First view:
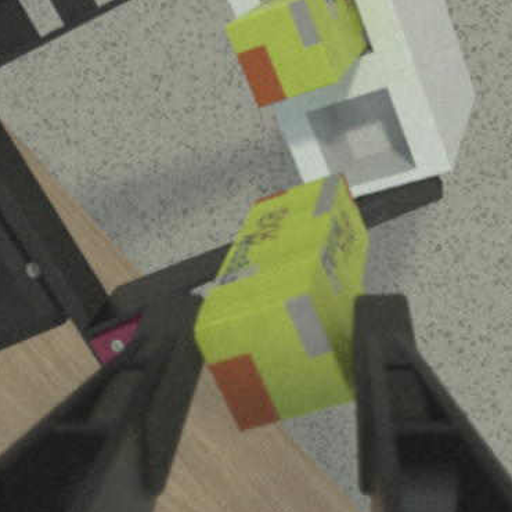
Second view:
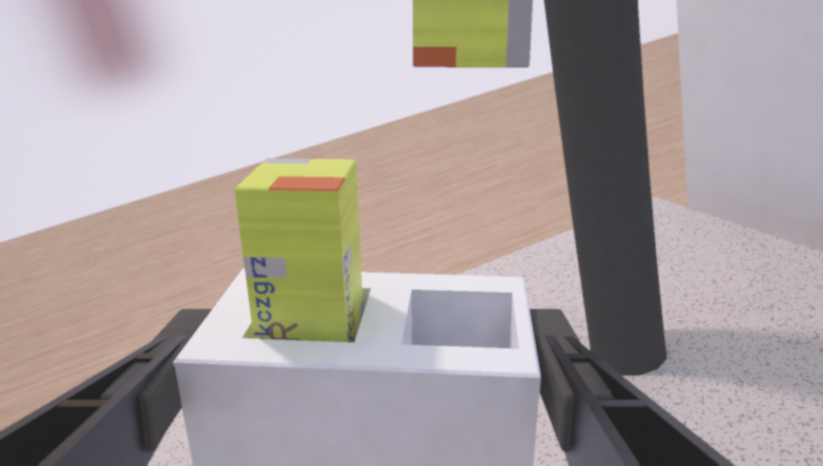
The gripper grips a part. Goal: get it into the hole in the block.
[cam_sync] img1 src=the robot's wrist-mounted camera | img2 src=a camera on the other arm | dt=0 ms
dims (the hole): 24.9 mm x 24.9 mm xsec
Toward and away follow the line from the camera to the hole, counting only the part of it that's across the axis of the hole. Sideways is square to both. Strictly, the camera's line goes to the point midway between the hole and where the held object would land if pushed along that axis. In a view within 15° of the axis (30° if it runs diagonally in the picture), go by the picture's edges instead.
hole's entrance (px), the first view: (361, 140)
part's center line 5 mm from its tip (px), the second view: (471, 40)
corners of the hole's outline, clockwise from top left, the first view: (305, 112), (387, 86), (417, 168), (336, 191)
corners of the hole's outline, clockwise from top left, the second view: (411, 289), (512, 292), (519, 349), (401, 344)
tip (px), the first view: (316, 226)
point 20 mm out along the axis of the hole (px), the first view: (345, 166)
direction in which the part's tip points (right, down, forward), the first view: [0.10, -0.37, 0.92]
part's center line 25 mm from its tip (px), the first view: (301, 274)
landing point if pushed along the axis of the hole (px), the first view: (365, 142)
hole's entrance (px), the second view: (460, 316)
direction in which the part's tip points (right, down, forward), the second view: [0.00, 0.97, 0.26]
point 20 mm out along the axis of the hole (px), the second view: (462, 236)
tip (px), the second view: (470, 67)
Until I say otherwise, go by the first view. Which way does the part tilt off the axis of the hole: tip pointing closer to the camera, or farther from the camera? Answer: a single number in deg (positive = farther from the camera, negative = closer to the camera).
5.9
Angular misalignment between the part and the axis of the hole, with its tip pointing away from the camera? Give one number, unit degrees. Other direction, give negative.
5.9
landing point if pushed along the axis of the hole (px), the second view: (464, 314)
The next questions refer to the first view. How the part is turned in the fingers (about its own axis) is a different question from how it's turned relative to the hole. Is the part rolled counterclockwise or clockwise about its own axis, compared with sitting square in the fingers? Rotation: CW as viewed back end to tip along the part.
counterclockwise
